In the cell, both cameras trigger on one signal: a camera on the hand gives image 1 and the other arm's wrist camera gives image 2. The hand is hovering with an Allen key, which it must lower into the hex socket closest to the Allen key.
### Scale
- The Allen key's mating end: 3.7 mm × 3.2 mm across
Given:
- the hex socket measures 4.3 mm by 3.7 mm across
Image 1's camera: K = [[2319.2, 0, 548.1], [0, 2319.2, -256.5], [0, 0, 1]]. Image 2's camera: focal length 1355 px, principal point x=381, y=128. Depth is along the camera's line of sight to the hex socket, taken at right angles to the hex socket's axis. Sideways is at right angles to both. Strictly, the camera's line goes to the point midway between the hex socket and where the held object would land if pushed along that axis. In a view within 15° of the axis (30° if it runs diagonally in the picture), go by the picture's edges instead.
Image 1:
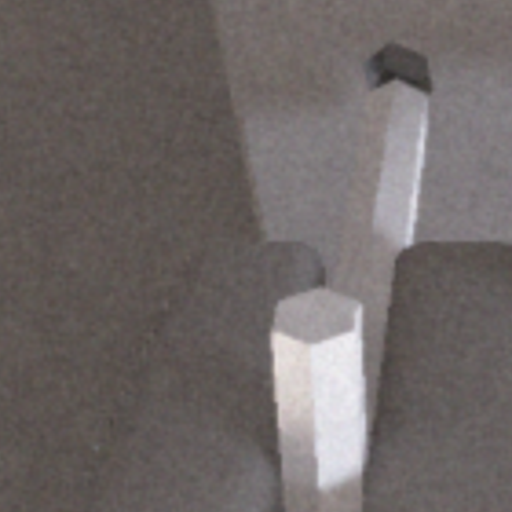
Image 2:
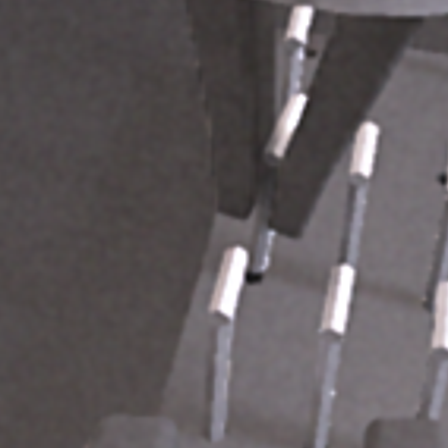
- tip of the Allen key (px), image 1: x=397, y=106
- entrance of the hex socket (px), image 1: x=397, y=77
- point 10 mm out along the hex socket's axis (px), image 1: x=362, y=149
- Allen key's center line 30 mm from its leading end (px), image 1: x=338, y=486
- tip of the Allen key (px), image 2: x=256, y=265
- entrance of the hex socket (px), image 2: x=252, y=277
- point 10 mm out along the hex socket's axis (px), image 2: x=256, y=237
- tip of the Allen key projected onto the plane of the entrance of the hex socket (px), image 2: x=255, y=278
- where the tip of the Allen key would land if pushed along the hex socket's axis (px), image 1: x=408, y=82

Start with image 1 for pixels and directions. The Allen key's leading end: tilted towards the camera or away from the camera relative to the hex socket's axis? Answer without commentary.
towards

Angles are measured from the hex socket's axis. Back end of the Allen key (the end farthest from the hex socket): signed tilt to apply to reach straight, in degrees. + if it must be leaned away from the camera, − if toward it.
-7°

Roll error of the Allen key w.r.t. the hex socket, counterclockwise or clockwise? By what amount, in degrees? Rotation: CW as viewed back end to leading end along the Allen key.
clockwise, 10°

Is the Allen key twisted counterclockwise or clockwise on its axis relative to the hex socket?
clockwise

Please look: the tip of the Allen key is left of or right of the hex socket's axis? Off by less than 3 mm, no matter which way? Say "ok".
ok

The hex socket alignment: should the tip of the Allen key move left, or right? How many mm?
left, 1 mm

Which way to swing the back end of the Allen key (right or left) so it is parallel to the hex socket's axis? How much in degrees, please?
left, 9°

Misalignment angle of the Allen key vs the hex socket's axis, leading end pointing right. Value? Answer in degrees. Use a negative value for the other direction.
-9
